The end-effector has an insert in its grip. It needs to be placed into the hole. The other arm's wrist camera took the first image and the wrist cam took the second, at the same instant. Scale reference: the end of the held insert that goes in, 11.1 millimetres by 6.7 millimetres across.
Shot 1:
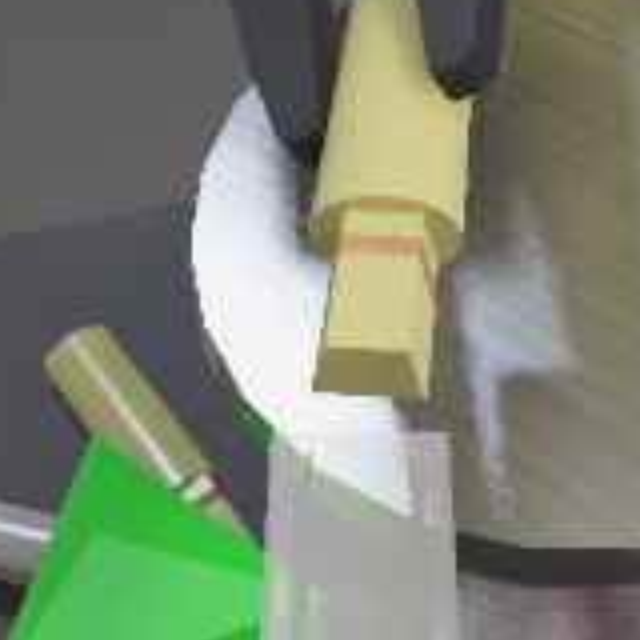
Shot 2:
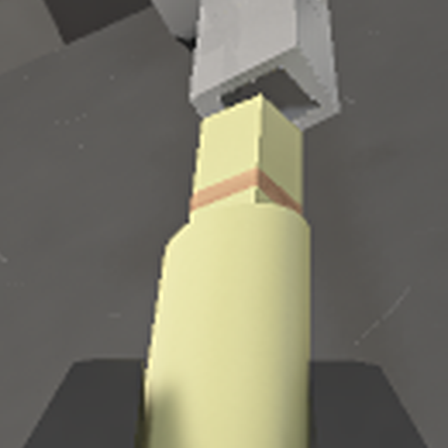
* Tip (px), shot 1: (367, 373)
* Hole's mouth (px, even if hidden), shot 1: (360, 468)
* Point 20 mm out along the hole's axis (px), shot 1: (360, 301)
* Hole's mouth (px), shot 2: (264, 105)
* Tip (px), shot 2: (246, 126)
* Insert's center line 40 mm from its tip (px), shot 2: (223, 415)
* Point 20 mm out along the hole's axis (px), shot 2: (264, 199)
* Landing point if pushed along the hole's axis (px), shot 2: (247, 90)
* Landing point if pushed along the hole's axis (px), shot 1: (368, 449)
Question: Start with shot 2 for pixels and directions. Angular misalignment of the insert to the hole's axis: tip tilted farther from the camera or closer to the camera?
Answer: Closer
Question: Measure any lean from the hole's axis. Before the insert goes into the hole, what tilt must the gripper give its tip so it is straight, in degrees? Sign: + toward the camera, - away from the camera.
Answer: -7°
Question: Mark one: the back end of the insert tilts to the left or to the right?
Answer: left
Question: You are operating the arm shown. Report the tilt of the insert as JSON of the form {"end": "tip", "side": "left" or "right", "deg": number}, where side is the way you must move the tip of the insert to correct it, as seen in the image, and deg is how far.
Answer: {"end": "tip", "side": "left", "deg": 2}
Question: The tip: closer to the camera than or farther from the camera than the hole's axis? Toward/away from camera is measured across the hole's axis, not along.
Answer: Closer
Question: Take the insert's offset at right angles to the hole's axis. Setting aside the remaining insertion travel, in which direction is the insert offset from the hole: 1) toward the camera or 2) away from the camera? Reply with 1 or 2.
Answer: 1
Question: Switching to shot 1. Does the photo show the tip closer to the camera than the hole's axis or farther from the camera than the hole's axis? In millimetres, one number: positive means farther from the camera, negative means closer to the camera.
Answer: -2.9
